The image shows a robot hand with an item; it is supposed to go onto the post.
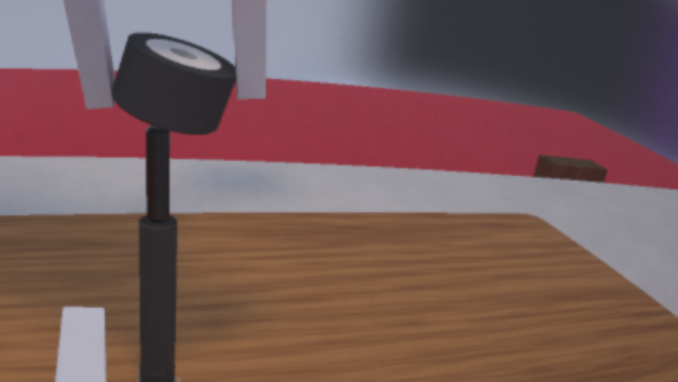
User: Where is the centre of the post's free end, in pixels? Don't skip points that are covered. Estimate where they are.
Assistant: (157, 126)
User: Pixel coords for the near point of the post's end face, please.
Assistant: (157, 128)
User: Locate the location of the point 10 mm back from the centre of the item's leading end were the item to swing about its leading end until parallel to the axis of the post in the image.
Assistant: (164, 79)
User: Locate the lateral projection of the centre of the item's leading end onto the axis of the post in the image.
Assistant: (157, 109)
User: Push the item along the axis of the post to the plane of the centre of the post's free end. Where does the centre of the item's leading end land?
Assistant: (164, 126)
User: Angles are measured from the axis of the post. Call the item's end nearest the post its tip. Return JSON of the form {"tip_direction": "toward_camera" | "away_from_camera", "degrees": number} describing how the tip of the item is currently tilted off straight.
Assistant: {"tip_direction": "away_from_camera", "degrees": 6}
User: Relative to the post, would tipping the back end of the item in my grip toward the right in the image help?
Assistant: No
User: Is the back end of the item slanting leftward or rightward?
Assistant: It slants rightward.
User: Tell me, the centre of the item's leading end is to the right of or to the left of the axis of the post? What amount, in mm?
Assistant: 2.1 mm right
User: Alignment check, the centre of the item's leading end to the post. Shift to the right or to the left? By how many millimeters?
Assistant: 2.1 mm left
